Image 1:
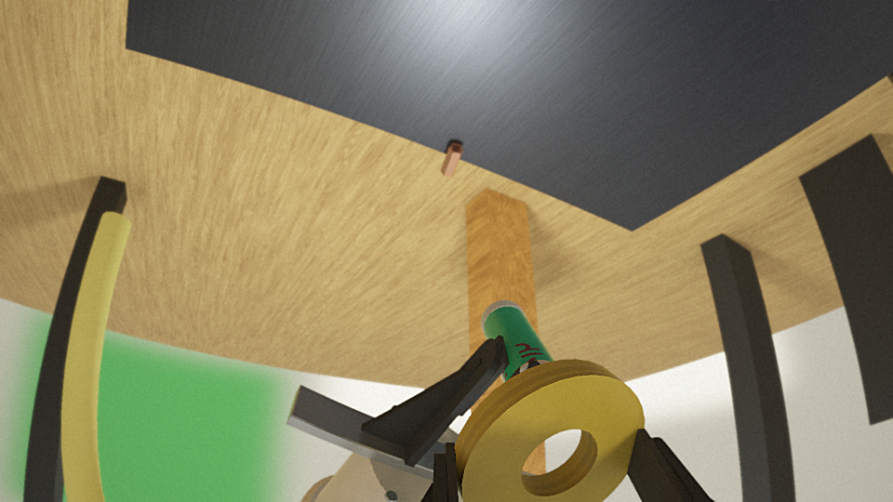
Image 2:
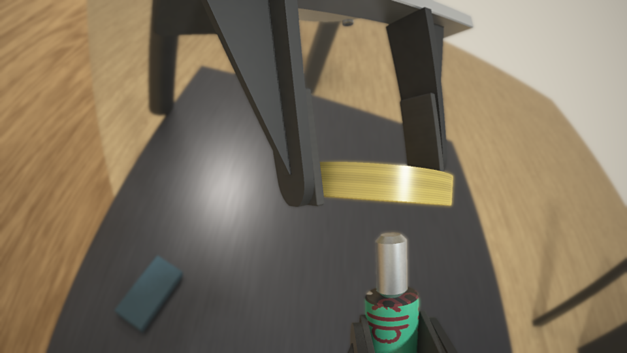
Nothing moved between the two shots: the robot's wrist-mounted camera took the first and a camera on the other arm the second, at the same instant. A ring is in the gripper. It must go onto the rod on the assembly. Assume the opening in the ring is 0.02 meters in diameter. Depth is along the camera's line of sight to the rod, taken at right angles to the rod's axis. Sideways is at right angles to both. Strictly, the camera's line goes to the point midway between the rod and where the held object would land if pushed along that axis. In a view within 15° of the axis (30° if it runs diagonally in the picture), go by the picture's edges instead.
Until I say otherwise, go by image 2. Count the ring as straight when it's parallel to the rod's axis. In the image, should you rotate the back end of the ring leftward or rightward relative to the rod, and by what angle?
Leftward, 7.3°
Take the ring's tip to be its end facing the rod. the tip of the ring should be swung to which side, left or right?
right
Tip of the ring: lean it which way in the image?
Right
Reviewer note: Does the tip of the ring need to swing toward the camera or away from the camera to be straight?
The tip needs to swing 6.9° away from the camera.
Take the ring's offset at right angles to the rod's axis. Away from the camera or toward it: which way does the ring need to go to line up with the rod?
away
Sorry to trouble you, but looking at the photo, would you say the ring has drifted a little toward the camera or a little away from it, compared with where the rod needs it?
toward
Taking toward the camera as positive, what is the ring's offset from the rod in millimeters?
2.7 mm
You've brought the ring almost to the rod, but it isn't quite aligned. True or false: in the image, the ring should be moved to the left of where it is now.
False
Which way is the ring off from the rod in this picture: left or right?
left
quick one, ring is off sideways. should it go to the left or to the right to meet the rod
to the right
